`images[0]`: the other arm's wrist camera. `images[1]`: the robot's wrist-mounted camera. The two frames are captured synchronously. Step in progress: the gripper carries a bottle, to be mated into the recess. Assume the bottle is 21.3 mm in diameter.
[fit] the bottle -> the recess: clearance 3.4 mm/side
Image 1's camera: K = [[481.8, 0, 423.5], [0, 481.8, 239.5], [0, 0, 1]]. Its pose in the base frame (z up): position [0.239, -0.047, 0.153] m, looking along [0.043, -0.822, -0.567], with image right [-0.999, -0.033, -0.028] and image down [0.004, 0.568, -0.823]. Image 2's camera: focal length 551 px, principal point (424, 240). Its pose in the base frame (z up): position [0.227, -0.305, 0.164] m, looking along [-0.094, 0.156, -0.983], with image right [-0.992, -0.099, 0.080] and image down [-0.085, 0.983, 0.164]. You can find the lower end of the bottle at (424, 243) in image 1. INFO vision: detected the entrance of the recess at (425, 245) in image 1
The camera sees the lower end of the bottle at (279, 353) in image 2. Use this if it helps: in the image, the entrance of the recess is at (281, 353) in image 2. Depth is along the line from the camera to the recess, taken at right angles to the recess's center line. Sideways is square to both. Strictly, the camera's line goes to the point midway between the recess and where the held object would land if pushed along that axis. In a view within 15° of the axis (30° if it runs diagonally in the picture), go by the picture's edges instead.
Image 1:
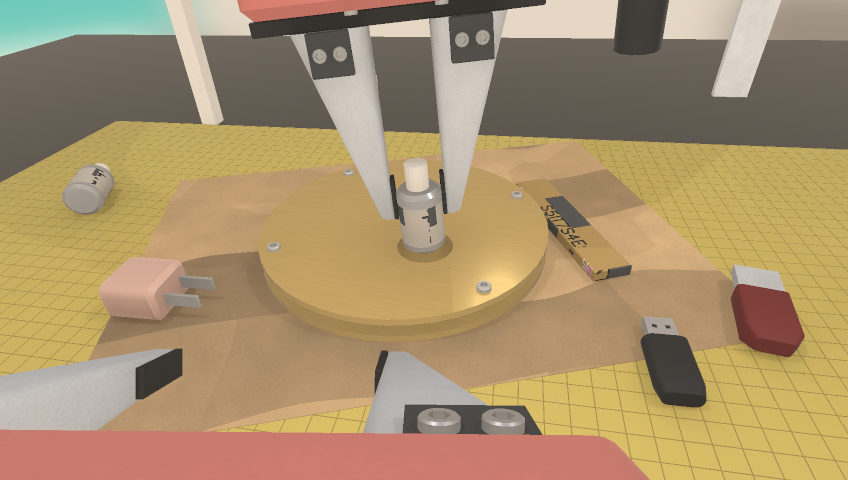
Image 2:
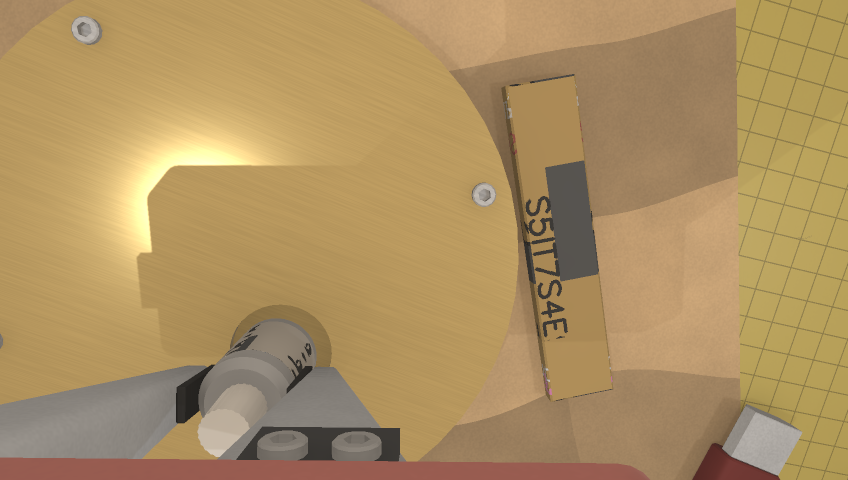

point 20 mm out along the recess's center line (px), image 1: (423, 211)
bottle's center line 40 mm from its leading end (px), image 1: (416, 171)
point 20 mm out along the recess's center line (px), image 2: (266, 382)
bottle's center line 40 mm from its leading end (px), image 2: (231, 423)
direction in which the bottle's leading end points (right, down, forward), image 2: [-0.01, -0.16, 0.99]
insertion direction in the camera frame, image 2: [-0.08, -0.16, 0.98]
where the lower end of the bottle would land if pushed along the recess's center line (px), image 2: (280, 351)
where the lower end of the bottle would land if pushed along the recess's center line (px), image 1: (424, 245)
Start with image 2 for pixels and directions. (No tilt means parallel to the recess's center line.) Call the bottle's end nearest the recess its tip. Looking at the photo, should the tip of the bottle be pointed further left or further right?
It should be pointed further left.
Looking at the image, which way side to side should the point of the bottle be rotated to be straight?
Left
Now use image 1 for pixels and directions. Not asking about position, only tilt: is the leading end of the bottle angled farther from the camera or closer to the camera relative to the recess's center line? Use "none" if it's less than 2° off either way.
none
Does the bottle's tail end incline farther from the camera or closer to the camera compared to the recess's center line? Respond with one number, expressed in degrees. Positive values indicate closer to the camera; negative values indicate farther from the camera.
0
